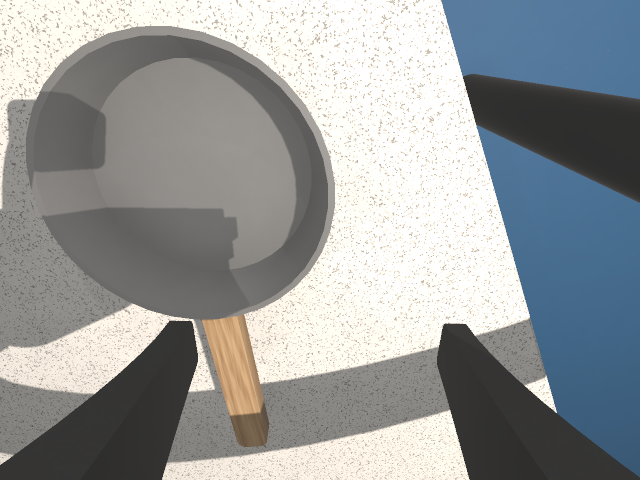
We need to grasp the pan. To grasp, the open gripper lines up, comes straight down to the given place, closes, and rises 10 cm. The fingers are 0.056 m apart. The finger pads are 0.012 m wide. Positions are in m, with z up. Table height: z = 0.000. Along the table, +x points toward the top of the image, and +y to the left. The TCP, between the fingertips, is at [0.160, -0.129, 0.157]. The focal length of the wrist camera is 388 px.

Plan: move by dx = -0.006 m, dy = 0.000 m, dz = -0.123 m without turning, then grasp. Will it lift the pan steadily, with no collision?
No

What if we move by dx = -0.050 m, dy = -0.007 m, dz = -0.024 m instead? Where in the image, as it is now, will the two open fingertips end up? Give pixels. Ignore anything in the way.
[256, 408] and [419, 409]
